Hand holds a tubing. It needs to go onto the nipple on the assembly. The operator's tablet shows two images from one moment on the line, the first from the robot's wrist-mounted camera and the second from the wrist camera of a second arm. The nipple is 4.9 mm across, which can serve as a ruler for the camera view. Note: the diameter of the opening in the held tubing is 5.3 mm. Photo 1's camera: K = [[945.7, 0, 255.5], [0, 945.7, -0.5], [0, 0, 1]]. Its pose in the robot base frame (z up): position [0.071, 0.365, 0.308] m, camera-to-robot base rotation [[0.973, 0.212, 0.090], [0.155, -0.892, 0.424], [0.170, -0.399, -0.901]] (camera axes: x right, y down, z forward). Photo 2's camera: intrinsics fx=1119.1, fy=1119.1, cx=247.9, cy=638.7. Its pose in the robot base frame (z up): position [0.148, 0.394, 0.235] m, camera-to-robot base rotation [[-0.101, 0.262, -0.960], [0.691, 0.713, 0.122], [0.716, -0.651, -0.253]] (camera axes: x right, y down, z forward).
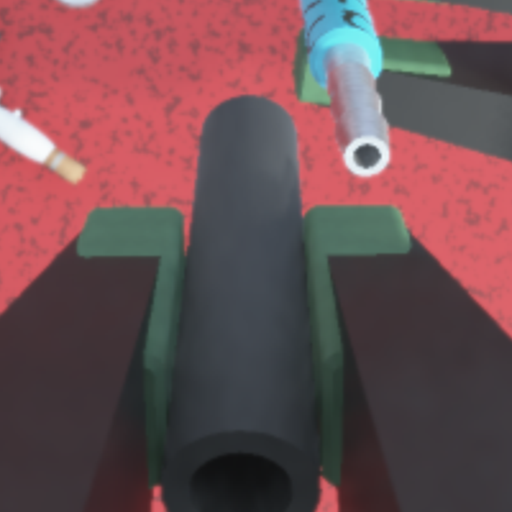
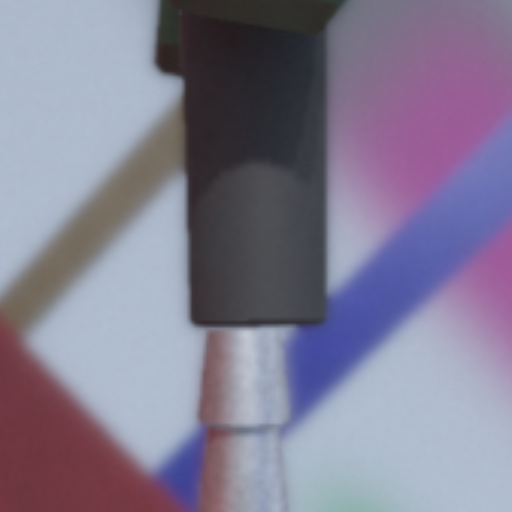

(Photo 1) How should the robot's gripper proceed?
Move the tubing 9.8 mm right and 3.4 mm away from the camera. Then slide it straight on.
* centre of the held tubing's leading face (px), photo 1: (248, 135)
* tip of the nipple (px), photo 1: (366, 156)
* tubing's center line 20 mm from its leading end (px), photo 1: (245, 291)
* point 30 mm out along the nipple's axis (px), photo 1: (428, 430)
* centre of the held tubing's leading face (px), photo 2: (258, 327)
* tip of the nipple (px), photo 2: (243, 330)
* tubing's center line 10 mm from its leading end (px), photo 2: (255, 142)
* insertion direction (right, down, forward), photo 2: [0.00, 0.96, 0.26]
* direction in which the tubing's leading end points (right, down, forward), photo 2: [0.02, 0.97, 0.25]
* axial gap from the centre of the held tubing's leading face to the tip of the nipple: 0.2 mm
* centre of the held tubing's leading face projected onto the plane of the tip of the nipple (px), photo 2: (258, 330)
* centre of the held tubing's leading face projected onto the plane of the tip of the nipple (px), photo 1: (248, 134)
